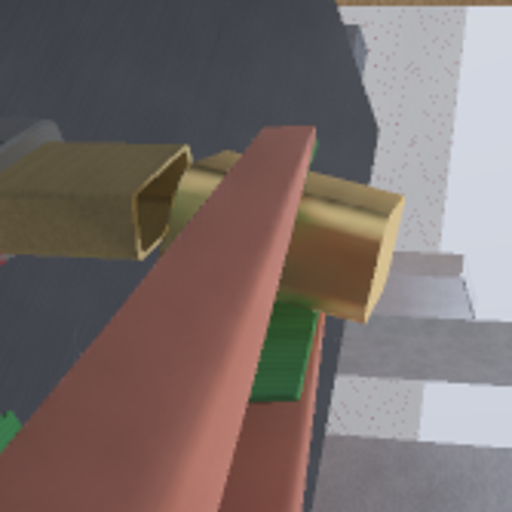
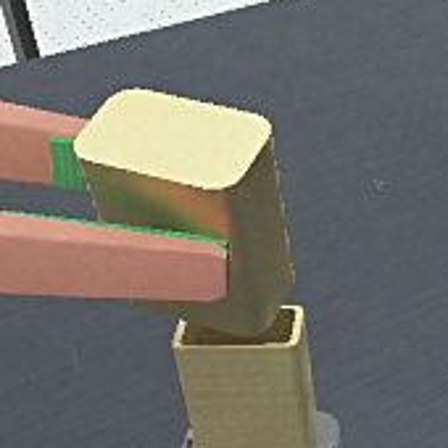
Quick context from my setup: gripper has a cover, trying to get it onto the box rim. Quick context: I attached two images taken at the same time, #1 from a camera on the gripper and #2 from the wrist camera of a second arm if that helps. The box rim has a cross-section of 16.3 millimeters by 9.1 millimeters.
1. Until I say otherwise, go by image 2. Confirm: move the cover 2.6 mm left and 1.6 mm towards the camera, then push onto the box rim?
Not yet. That move goes the wrong way. Tilt the cover's rear end 2° right and 14° away from the camera, pivoting on its leading end. Turn it 18° counterclockwise, as seen from its rear end. Shift the cover 2.6 mm right and 1.6 mm towards the camera. Then slide it straight on.
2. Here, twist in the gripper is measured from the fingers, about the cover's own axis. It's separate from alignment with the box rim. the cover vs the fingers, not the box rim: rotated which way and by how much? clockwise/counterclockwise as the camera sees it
clockwise, 18°
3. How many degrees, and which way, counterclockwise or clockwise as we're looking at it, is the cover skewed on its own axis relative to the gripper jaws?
18 degrees clockwise
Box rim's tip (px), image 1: [165, 199]
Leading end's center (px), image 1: [196, 205]
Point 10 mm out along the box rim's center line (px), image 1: [238, 201]
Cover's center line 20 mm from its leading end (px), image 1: [348, 245]
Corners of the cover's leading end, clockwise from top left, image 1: [181, 164], [232, 147], [209, 239], [152, 274]
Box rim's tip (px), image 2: [239, 326]
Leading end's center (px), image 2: [211, 287]
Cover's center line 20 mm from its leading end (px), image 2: [181, 170]
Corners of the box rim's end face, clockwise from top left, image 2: [184, 307], [304, 305], [297, 346], [170, 348]
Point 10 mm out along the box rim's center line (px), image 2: [227, 262]
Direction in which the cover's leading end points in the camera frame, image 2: [0.01, 0.62, 0.79]
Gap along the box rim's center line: 5.6 mm
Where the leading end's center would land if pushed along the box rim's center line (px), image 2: [218, 323]
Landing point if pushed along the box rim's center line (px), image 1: [154, 203]
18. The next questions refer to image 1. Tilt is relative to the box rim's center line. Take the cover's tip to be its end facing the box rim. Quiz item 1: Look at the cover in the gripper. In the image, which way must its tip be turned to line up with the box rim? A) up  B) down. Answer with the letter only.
B
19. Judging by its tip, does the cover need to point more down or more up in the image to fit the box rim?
down
